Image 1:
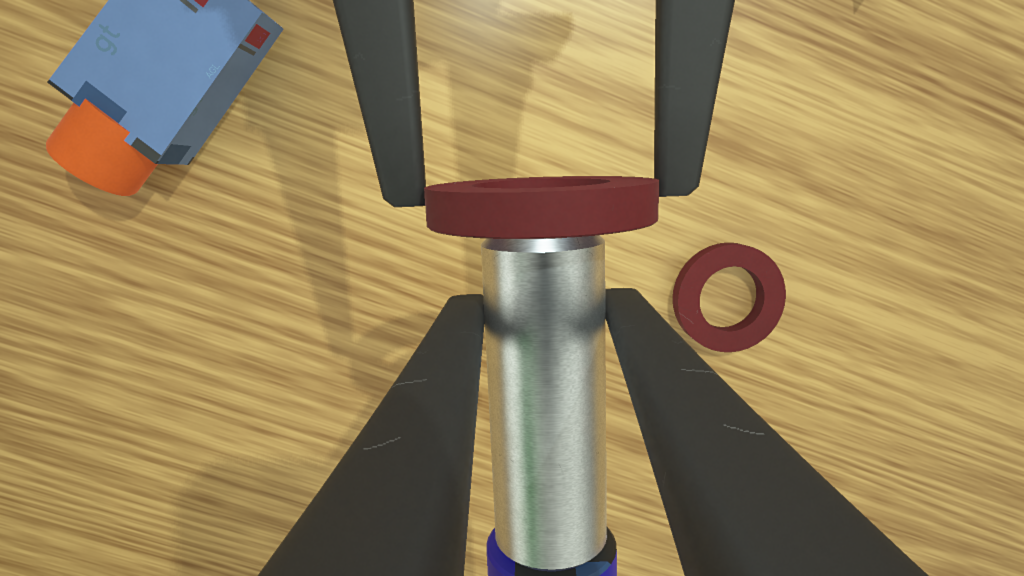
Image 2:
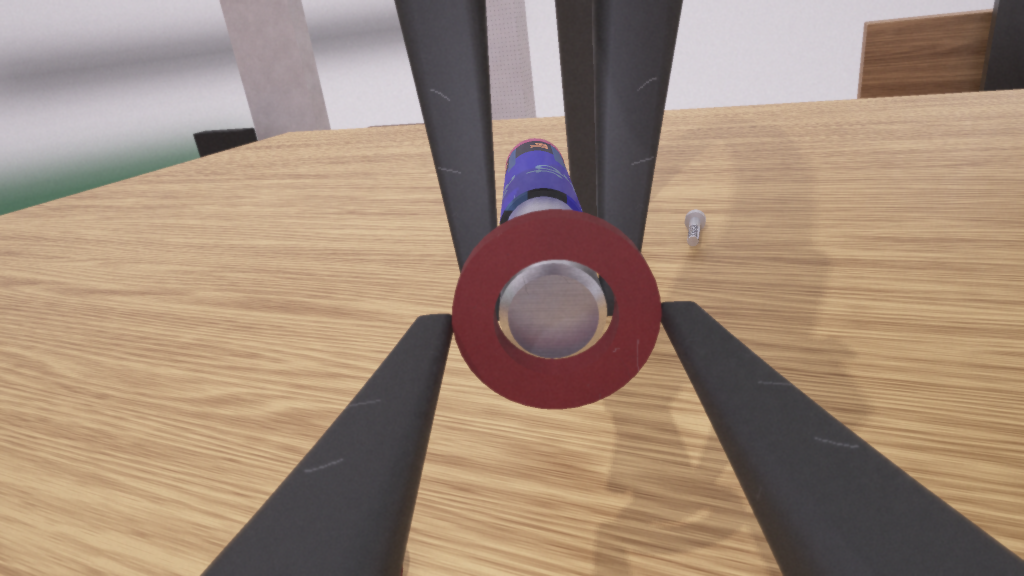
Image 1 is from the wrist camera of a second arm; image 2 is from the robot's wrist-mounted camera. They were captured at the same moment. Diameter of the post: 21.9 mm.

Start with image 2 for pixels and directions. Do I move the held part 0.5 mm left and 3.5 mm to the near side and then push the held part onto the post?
No. That move goes the wrong way. Shift the held part 0.5 mm left and 3.5 mm to the far side. Then push it straight on.

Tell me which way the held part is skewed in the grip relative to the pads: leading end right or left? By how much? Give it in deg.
0°
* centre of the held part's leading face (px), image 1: [541, 222]
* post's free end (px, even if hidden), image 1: [542, 231]
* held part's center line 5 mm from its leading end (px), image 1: [540, 192]
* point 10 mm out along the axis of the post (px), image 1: [540, 174]
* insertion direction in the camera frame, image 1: [0.04, 0.97, 0.22]
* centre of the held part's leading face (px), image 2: [554, 305]
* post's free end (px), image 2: [553, 317]
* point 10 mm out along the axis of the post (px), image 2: [556, 339]
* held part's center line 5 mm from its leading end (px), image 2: [555, 316]
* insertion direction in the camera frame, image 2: [0.01, -0.36, 0.93]
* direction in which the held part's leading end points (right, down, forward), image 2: [0.02, -0.36, 0.93]
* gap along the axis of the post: 2.2 mm
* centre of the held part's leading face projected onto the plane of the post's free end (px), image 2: [553, 301]
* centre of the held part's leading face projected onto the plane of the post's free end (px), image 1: [541, 234]
